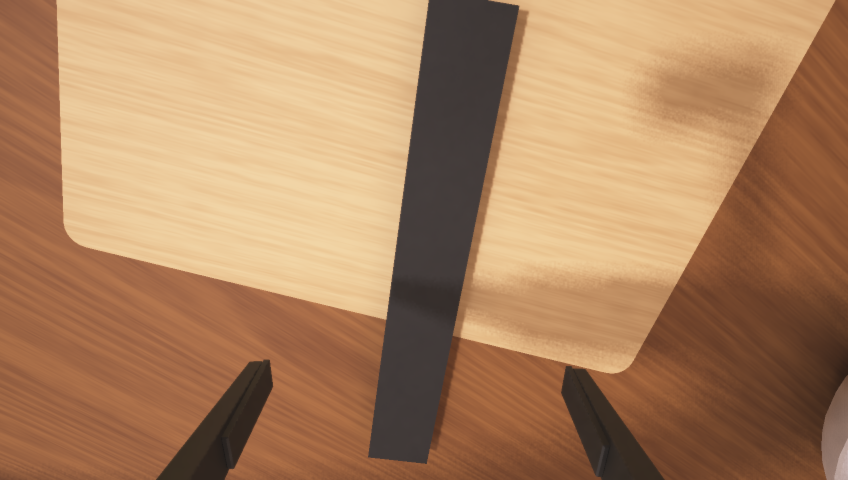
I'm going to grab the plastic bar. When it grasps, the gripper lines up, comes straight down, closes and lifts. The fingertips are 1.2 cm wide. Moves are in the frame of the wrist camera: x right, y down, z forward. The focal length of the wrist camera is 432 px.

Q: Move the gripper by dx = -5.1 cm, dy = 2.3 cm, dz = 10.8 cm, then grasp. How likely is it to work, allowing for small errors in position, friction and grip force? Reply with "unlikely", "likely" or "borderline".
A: unlikely

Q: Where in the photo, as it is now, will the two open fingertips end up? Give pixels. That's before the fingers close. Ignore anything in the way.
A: (250, 356) and (422, 359)

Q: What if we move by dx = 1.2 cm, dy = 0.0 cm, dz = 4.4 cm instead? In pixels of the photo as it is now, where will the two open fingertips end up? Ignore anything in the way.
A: (332, 343) and (559, 348)

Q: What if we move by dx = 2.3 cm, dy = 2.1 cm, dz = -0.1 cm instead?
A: (334, 433) and (627, 439)
